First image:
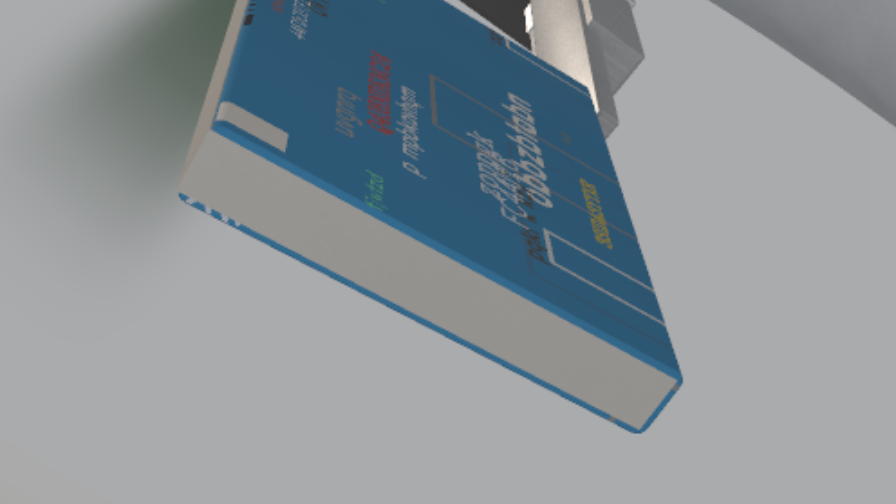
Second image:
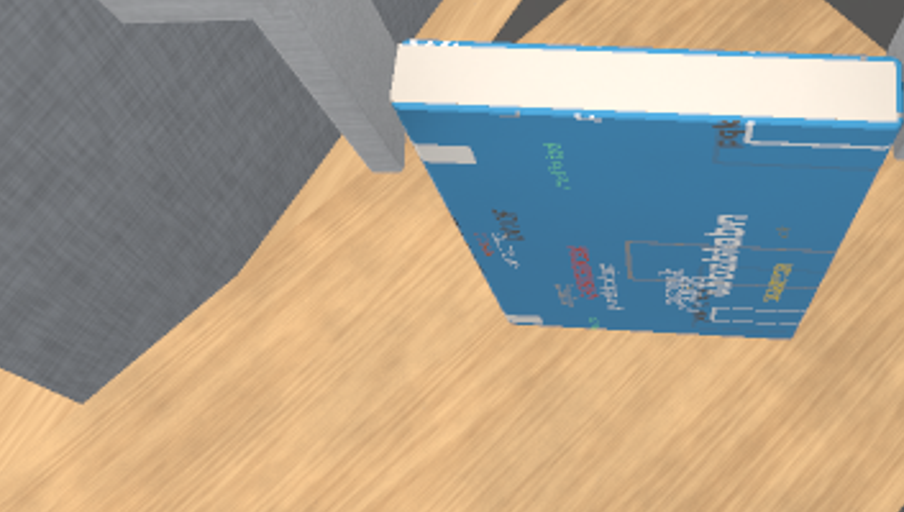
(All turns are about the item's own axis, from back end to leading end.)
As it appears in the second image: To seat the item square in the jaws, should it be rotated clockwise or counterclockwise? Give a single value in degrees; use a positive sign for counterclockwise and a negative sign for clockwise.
4
